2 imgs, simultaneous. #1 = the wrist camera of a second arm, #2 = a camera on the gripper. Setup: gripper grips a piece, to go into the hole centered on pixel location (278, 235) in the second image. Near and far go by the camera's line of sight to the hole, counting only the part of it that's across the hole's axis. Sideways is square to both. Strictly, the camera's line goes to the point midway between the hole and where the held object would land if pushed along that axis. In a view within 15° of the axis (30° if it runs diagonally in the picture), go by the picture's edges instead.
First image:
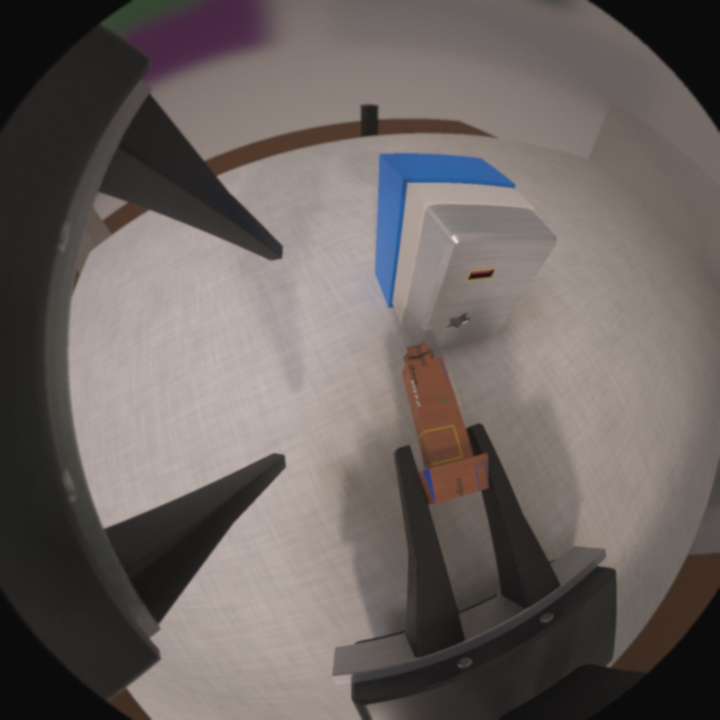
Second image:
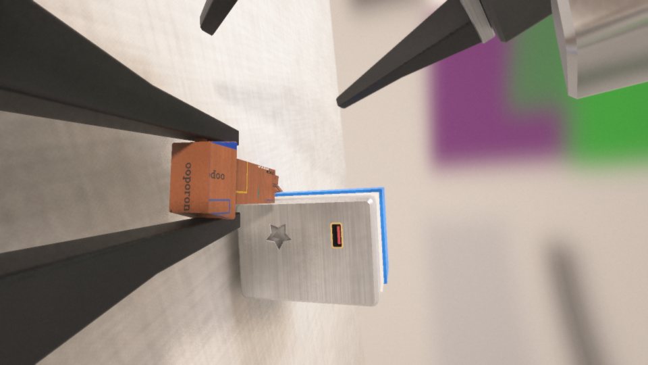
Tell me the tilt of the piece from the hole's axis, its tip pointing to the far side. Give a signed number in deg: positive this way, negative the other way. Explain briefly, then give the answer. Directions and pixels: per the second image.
Tip at (271, 187)
50 mm back along its center line: (217, 180)
If it were straight, that would be at (207, 192)
The difference has a component of 11.9 px to the near side
At about 2.47 px/mm, that's 11.9 / 2.47 = 4.8 mm
Its rear end leans asin(4.8 / 50) = 6° that way, so its tip points to the far side
Answer: 6
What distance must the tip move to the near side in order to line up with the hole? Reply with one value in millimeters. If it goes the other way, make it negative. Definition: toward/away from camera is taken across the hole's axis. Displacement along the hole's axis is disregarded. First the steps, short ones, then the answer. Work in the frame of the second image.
The second image: tip at (271, 187), hole at (278, 235)
The first image: tip at (416, 350), hole at (458, 321)
Let g be the gap along the axis, d the offset away from the second image's camera, and s the offset downward in the second image
s ≈ -26.7 mm
In the second image it looks -7.2 mm out along the axis: 0.46 g + 0.87 d + 0.16 s = -7.2
In the first image it looks 3.2 mm out along the axis: 0.9 g + 0.42 d + 0.14 s = 3.2
Solving: g = 12.3 mm, d = -9.9 mm
Answer: -9.9
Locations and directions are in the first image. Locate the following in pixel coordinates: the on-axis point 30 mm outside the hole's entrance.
(482, 374)
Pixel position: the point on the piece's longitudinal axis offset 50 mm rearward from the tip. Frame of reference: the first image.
(448, 460)
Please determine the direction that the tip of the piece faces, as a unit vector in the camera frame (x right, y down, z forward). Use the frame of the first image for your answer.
[-0.15, -0.84, 0.51]
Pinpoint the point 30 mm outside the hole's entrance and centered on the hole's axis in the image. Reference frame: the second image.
(251, 248)
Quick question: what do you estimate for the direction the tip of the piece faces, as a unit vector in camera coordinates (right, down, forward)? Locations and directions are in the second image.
[0.19, 0.06, 0.98]
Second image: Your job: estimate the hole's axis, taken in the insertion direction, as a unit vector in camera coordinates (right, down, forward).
[0.26, -0.02, 0.97]
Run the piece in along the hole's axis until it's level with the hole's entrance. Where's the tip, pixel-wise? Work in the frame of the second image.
(280, 186)
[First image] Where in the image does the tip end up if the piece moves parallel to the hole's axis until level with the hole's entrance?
(408, 328)
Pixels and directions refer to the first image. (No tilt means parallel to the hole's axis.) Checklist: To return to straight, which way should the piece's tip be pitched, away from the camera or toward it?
The tip should be pitched 6° toward the camera.
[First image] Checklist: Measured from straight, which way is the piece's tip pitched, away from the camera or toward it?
The tip is pitched 6° away from the camera.
